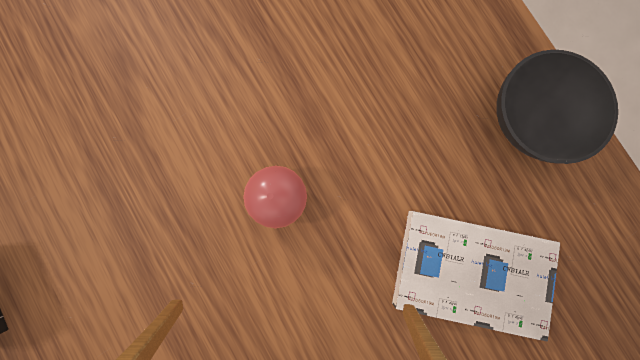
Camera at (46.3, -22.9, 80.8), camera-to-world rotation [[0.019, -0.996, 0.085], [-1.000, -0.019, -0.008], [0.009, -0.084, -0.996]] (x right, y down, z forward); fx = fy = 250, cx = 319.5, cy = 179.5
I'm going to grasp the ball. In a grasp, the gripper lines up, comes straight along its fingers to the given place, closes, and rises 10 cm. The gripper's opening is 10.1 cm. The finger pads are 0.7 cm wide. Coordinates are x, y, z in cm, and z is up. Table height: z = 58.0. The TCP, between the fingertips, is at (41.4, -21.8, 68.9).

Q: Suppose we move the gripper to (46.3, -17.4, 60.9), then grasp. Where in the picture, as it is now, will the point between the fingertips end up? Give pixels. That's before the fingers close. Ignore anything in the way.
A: (249, 198)

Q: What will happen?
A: It's held firmly, and lifts cleanly.
